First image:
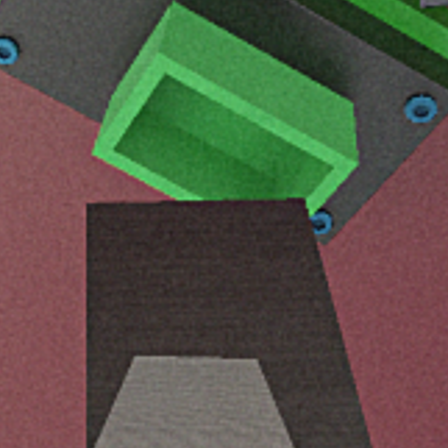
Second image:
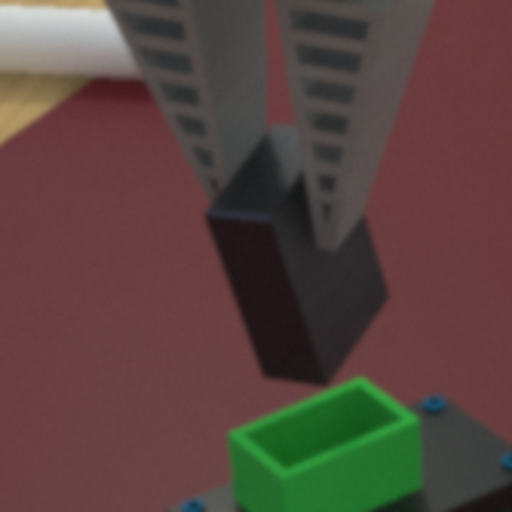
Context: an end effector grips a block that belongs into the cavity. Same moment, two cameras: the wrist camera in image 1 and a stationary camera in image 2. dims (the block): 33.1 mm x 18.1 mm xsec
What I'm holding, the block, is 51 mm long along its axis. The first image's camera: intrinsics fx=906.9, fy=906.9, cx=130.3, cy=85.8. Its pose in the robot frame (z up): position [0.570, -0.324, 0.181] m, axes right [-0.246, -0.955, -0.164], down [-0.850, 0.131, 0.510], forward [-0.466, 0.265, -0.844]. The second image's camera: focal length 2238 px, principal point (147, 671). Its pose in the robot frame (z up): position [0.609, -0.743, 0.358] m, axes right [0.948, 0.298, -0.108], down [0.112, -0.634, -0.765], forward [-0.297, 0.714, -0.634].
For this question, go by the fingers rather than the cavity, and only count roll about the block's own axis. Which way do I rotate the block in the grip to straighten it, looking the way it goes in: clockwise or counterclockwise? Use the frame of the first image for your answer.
counterclockwise
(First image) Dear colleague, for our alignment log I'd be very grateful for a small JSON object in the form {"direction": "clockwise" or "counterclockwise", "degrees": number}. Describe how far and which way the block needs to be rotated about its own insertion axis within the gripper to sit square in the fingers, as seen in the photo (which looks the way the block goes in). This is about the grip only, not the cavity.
{"direction": "counterclockwise", "degrees": 2}
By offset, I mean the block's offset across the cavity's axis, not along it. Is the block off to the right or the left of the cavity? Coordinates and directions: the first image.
It's off to the left.
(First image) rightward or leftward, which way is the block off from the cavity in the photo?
leftward
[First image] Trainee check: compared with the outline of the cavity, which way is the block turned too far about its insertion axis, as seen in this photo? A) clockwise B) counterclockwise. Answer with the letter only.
B
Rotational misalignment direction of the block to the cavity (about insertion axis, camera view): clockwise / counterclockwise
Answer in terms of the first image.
counterclockwise
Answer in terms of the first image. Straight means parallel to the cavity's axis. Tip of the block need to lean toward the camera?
No
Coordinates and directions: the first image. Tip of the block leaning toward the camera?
Yes
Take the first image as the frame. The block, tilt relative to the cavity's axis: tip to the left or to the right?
left
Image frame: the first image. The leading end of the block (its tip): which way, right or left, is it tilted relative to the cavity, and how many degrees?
Left, 12°
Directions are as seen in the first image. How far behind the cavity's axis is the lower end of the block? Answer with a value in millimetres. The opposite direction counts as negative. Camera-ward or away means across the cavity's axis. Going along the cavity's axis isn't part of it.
-1.1
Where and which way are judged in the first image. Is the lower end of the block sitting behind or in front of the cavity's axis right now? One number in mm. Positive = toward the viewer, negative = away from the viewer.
+1.1
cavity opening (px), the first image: (221, 158)
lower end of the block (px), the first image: (192, 236)
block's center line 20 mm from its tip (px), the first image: (205, 343)
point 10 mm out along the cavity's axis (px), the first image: (216, 192)
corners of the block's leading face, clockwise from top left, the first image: (92, 202), (297, 198), (285, 268), (94, 273)
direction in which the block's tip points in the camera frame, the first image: [-0.04, -0.61, 0.79]
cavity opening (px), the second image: (323, 426)
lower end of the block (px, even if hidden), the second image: (327, 340)
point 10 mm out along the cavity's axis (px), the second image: (320, 392)
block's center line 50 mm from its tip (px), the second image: (272, 172)
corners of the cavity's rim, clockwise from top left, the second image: (243, 434), (359, 385), (403, 419), (285, 469)
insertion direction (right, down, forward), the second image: [0.11, 0.77, 0.63]
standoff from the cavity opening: 23.7 mm
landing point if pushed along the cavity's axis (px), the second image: (333, 421)
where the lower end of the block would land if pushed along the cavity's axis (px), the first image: (206, 151)
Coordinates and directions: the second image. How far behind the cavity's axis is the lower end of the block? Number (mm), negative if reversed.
+1.7
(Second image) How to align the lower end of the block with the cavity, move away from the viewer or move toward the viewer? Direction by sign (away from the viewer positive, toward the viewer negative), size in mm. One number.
-1.7
